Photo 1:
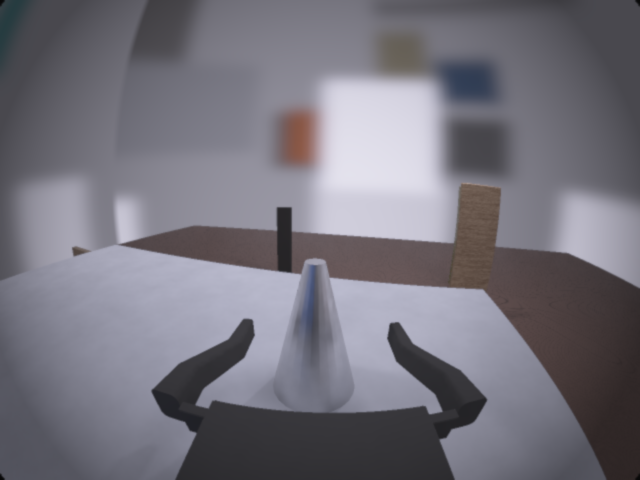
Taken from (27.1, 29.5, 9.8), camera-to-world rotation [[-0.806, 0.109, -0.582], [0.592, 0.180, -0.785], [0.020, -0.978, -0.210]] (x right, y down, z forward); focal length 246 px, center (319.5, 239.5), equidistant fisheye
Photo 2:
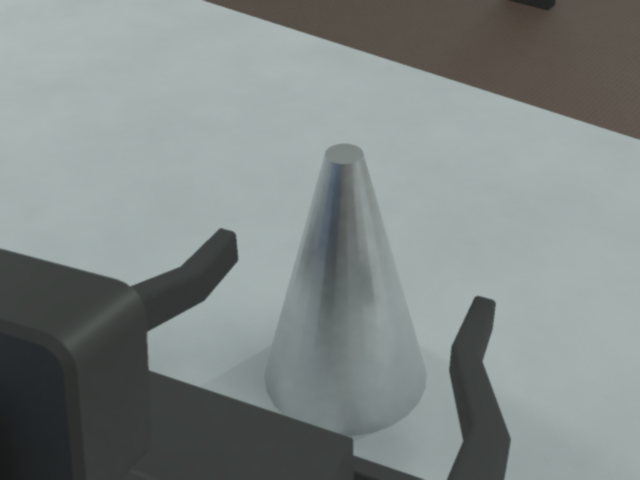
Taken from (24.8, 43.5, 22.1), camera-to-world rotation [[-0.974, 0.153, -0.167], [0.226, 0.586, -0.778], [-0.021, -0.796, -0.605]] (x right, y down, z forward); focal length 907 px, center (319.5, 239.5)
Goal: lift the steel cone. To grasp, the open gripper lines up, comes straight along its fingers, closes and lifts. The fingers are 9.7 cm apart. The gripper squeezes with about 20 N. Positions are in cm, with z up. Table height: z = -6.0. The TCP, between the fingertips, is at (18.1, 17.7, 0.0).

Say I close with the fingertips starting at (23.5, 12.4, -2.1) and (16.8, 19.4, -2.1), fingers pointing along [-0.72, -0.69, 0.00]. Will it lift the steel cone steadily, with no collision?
No.
